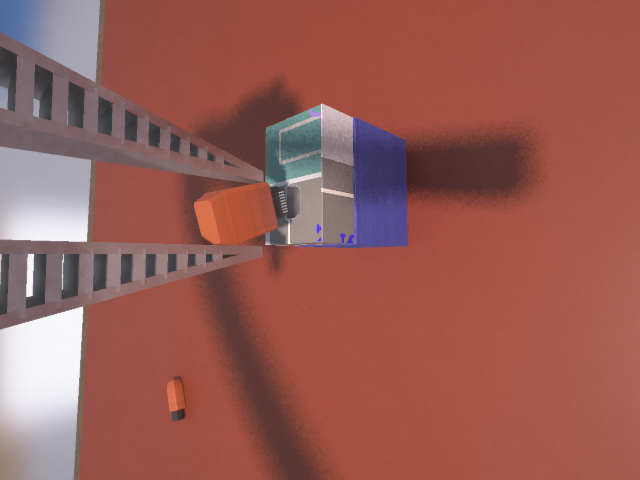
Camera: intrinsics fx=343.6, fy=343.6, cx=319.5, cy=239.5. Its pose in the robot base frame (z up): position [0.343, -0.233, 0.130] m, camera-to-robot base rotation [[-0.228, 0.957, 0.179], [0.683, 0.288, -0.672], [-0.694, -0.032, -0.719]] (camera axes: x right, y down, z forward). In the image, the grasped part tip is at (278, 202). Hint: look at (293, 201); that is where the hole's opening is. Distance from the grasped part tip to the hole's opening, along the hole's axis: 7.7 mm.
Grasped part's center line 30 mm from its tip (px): (226, 217)
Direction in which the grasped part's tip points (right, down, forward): [0.50, -0.26, 0.83]
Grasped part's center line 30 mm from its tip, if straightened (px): (212, 192)
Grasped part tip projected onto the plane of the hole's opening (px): (292, 204)

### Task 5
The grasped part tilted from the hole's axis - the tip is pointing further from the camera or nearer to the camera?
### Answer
Further

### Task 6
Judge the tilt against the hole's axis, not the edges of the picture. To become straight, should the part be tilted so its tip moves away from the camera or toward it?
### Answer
It should be tilted so its tip moves toward the camera.

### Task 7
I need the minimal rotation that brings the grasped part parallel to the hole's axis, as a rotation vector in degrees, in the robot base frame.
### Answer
[17, -13, 0]

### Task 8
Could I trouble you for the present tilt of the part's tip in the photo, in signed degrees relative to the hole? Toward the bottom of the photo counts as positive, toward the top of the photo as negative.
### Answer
-15°

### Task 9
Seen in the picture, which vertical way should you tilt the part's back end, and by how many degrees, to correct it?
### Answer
Up, 15°

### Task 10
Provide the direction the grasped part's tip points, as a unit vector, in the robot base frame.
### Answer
[-0.22, -0.29, -0.93]
